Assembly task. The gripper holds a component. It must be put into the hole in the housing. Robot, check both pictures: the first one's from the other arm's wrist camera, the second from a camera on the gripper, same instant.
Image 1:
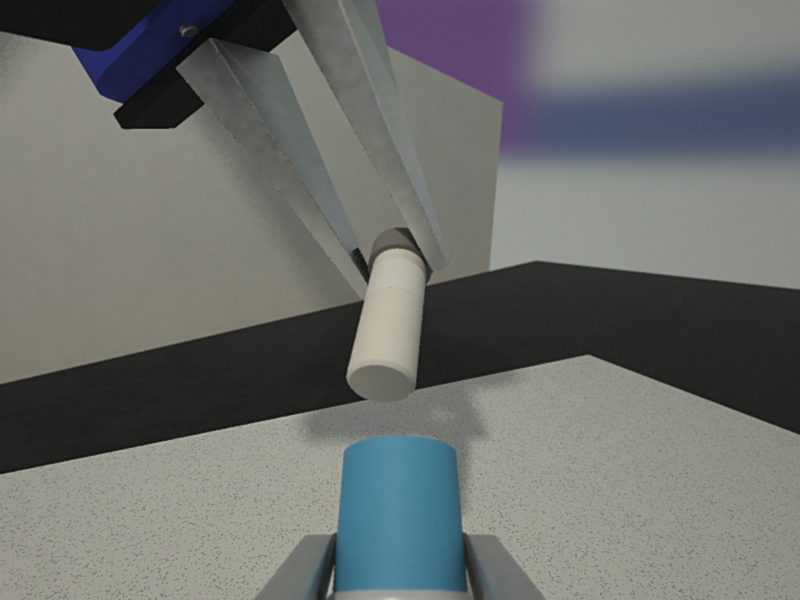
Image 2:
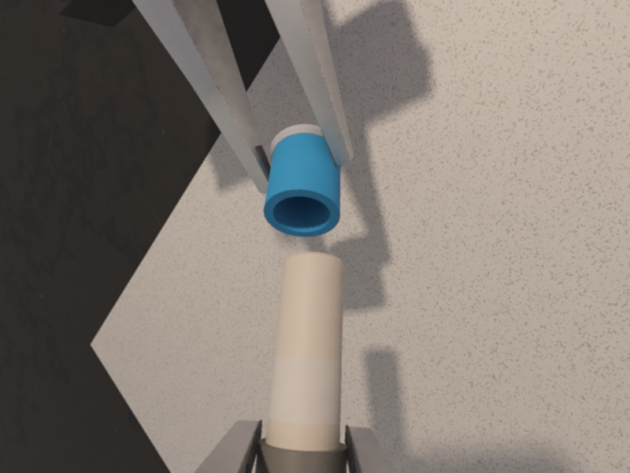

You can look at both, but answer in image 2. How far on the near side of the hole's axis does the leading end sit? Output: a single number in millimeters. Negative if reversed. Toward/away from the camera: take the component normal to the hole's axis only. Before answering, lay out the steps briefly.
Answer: Image 2: leading end at x=313, y=261, hole at x=301, y=215
Image 1: leading end at x=380, y=384, hole at x=400, y=455
Let g be the gap along the axis, d the offset away from image 2's camera, and s the offset to the right in image 2
s ≈ 5.0 mm
In image 2 it looks 13.6 mm out along the axis: 0.79 g + 0.61 d - 0.02 s = 13.6
In image 1 it looks 17.4 mm out along the axis: 0.95 g - 0.25 d - 0.17 s = 17.4
Solving: g = 18.7 mm, d = -1.8 mm
Final answer: +1.8

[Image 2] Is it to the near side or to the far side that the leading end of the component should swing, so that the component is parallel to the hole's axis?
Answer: Far side

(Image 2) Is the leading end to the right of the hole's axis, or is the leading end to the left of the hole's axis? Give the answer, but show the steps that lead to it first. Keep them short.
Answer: Leading end at x=313, y=261, hole at x=301, y=215
Gap along the axis ≈ 18.6 mm
Pushed straight in, it lands at x=316, y=213
Its miss has a component of 14.7 px right
Scale that way ≈ 2.96 px/mm
Offset = 14.7 / 2.96 = 5.0 mm
Final answer: Right
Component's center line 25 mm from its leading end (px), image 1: x=391, y=316
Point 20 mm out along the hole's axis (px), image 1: x=400, y=377
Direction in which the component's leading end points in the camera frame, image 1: [-0.10, 0.68, -0.73]
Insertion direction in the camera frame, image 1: [0.00, 0.79, -0.61]
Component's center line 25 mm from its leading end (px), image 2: x=308, y=347
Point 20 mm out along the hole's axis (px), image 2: x=297, y=267
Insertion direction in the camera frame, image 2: [0.05, -0.82, 0.56]
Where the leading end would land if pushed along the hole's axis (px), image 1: x=378, y=457

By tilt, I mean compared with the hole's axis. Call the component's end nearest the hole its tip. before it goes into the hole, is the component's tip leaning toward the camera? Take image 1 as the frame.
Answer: yes

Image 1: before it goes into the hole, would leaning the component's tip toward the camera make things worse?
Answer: yes
